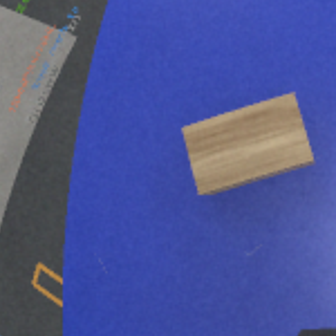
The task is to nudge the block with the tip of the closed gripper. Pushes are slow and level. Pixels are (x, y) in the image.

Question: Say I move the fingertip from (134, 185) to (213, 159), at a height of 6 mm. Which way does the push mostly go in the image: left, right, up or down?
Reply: right

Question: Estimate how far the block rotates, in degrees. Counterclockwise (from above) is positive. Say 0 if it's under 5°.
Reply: 0
